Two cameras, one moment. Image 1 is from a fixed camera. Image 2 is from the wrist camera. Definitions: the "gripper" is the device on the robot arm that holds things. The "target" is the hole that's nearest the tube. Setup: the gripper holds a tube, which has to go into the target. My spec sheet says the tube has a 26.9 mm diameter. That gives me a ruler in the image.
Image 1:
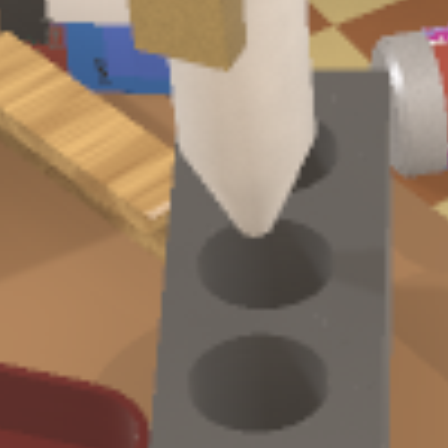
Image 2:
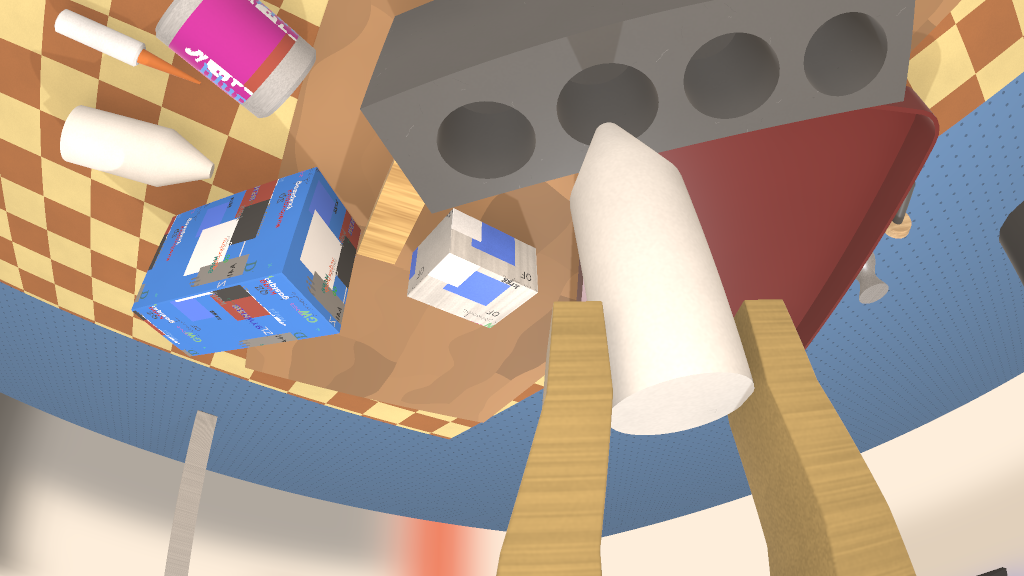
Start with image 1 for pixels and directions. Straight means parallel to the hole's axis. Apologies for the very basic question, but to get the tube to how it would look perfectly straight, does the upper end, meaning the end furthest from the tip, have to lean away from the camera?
Yes
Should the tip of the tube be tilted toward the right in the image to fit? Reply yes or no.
no
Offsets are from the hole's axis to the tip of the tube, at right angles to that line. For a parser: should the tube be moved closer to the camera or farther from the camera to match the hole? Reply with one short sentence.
It should be moved closer to the camera.
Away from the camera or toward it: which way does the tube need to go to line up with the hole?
toward
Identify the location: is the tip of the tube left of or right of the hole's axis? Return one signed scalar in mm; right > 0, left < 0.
-1.7
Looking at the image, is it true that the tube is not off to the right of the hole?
Yes
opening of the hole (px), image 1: (265, 263)
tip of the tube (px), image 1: (255, 224)
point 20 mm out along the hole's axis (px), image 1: (261, 185)
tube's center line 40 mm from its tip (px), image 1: (240, 69)
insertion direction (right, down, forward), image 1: [0.01, 0.67, 0.74]
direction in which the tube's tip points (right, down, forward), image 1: [0.04, 0.64, 0.77]
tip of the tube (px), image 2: (607, 132)
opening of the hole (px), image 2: (608, 107)
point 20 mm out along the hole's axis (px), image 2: (619, 153)
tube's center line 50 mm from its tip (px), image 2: (653, 289)
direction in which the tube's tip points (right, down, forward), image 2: [-0.06, -0.81, 0.58]
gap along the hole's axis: 8.4 mm
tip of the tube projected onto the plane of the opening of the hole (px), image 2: (603, 114)
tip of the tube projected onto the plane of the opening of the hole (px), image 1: (256, 256)
